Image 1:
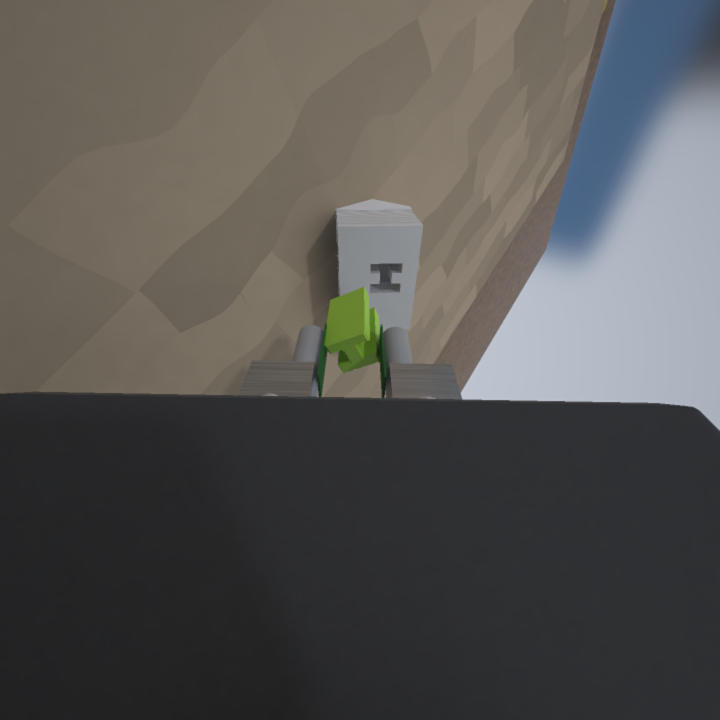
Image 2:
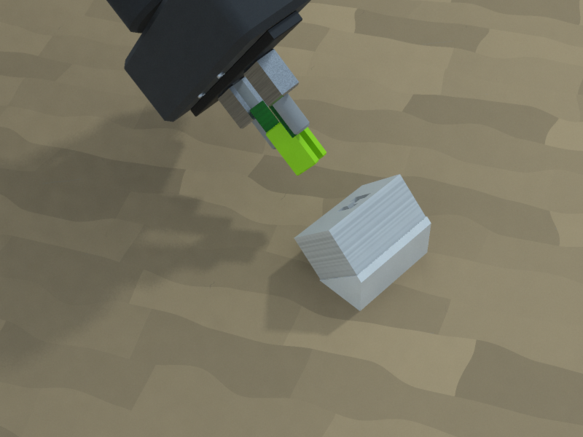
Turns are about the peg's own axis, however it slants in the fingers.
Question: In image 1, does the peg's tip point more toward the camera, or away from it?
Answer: Away

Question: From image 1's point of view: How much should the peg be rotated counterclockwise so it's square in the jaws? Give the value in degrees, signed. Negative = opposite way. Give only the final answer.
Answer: -26

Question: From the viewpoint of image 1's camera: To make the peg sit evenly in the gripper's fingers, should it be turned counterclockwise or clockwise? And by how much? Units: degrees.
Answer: Clockwise, 26 degrees

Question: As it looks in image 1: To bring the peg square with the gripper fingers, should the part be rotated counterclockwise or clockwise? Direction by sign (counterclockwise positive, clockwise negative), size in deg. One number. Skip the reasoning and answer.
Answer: -26
